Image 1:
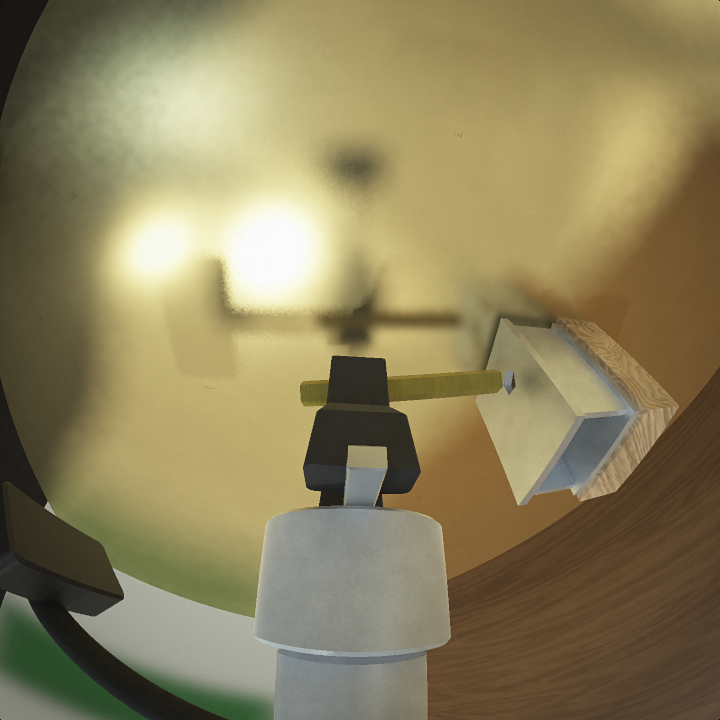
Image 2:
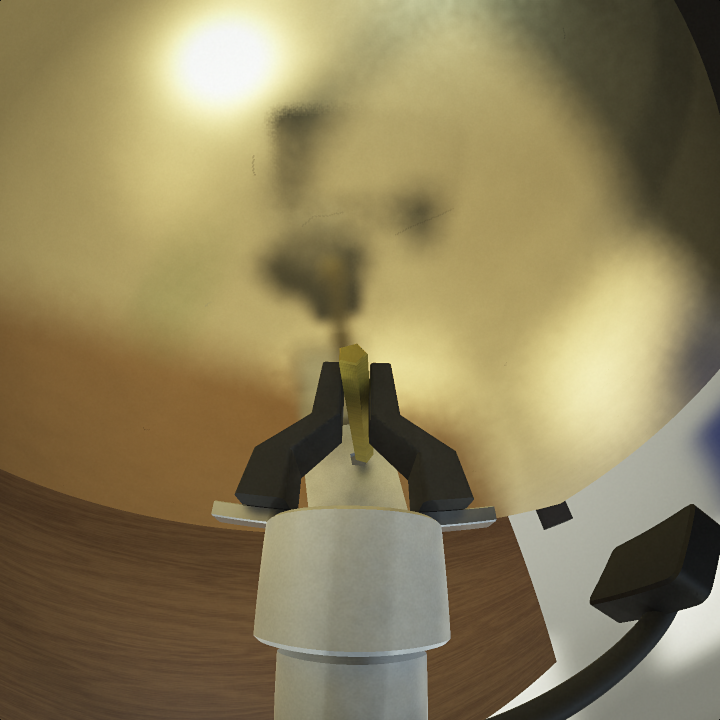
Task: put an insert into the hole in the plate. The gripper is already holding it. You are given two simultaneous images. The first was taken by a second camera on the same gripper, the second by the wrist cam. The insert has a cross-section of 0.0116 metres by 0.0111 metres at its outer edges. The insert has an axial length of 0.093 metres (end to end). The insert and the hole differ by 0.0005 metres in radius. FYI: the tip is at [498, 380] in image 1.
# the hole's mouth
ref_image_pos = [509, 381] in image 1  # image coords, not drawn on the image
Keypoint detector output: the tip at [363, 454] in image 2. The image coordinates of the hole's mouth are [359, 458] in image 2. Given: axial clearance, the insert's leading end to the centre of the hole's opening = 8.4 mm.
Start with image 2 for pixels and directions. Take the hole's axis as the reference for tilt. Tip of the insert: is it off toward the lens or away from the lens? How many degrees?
Away from the lens, 3°
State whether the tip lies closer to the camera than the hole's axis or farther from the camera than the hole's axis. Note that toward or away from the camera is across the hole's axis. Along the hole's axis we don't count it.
Closer
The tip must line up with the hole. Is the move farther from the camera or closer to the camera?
Farther
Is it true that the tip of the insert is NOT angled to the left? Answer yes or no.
yes
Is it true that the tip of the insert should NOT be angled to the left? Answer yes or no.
no
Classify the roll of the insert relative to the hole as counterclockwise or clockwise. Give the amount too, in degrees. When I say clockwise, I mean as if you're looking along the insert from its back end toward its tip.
Clockwise, 11 deg
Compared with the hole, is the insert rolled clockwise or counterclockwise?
Clockwise
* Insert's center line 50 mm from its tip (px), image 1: [398, 388]
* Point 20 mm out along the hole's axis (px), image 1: [474, 381]
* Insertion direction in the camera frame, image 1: [1.00, 0.03, 0.05]
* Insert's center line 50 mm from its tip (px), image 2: [358, 413]
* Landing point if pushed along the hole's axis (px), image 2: [363, 460]
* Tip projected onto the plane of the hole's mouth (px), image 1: [512, 380]
